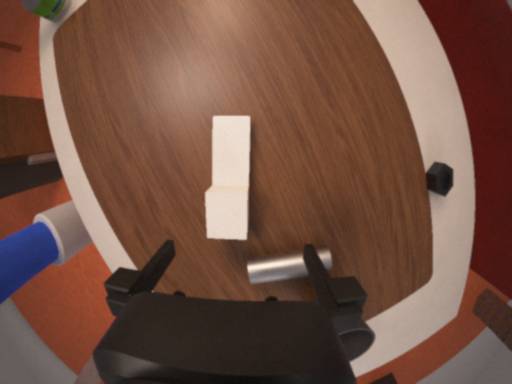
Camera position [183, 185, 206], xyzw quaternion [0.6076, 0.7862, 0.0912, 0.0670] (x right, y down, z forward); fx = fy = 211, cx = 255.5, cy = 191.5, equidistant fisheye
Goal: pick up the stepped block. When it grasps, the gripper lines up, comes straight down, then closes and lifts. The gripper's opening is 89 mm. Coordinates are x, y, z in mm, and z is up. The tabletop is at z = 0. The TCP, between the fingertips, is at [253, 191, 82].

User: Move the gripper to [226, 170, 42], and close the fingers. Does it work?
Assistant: Yes.

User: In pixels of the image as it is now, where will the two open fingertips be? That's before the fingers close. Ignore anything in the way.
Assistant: [171, 190] and [278, 192]
